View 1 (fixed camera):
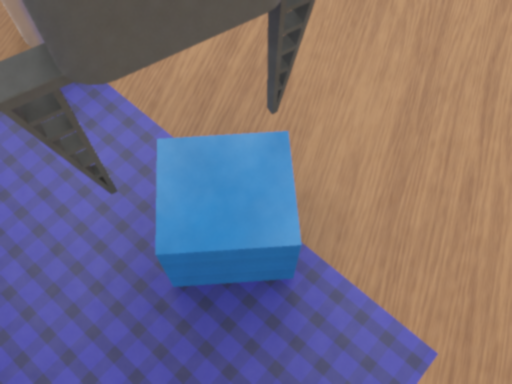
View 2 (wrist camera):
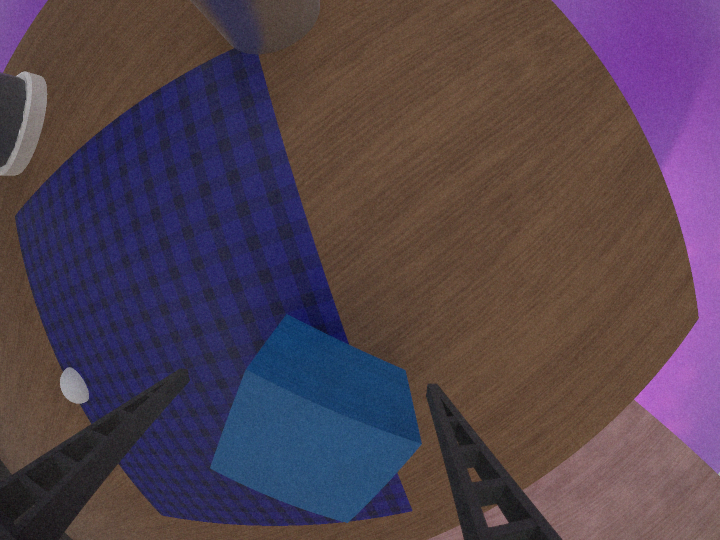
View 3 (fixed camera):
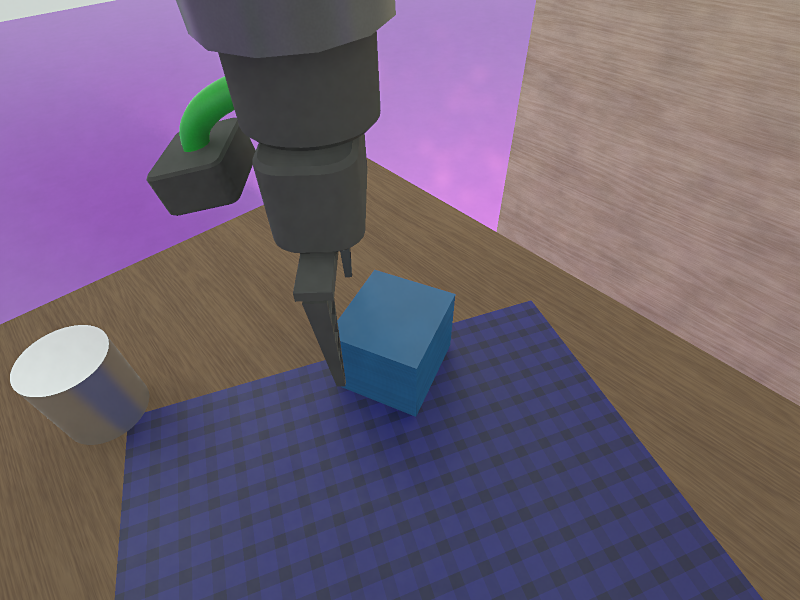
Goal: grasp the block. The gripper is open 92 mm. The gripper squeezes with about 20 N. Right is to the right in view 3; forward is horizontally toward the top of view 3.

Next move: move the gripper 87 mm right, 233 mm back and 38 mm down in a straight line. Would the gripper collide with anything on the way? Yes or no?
Yes
